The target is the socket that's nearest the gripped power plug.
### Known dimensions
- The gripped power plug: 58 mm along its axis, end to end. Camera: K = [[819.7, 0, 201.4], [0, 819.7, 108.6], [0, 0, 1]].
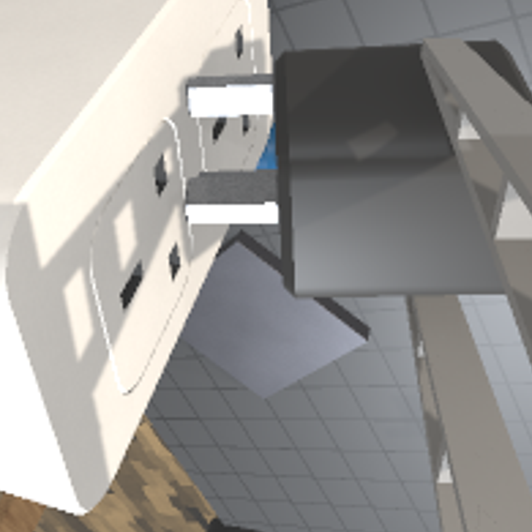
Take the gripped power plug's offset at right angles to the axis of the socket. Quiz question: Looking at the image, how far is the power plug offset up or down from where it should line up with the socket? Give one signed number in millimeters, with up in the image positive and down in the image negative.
+16 mm
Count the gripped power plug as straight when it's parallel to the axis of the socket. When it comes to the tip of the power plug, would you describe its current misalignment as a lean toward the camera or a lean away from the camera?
Toward
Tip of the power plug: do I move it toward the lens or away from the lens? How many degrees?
Away from the lens, 12°
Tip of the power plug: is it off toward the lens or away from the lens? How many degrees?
Toward the lens, 12°
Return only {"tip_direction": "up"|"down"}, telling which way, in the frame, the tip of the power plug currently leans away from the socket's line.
{"tip_direction": "down"}
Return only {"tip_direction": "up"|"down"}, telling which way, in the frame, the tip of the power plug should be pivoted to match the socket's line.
{"tip_direction": "up"}
